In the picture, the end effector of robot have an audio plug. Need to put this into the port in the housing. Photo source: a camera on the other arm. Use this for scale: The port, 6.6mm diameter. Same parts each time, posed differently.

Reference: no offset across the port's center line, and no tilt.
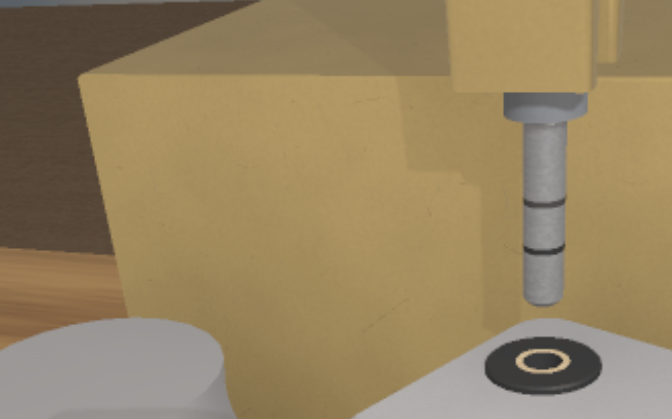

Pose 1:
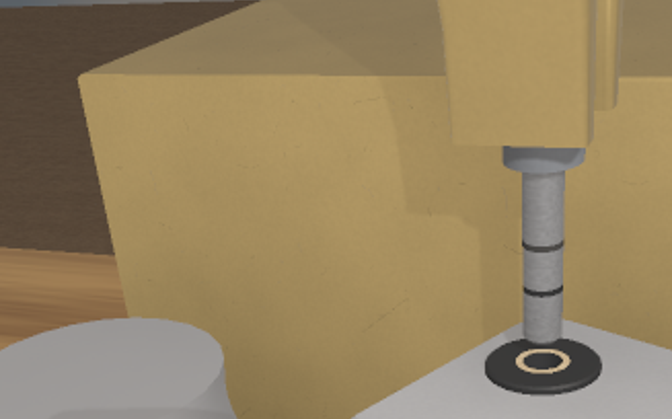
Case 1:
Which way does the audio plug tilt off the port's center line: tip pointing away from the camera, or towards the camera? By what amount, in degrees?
Away, 2°
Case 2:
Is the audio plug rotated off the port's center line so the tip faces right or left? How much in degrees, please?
0°
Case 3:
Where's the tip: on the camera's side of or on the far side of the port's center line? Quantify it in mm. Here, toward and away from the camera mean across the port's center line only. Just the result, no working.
0 mm
